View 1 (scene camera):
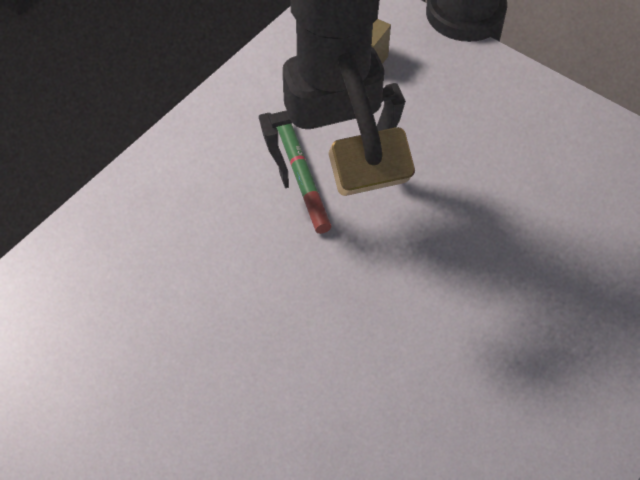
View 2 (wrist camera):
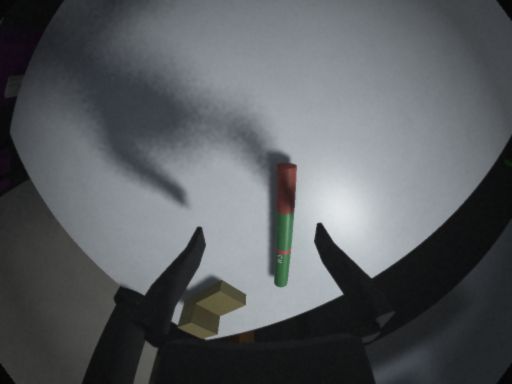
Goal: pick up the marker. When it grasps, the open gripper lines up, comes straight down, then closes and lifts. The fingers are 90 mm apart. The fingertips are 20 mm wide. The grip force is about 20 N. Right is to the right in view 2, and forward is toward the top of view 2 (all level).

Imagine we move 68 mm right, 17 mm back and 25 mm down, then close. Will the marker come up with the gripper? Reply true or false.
false

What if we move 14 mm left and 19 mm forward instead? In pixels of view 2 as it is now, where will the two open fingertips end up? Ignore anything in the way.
(183, 216) and (301, 213)
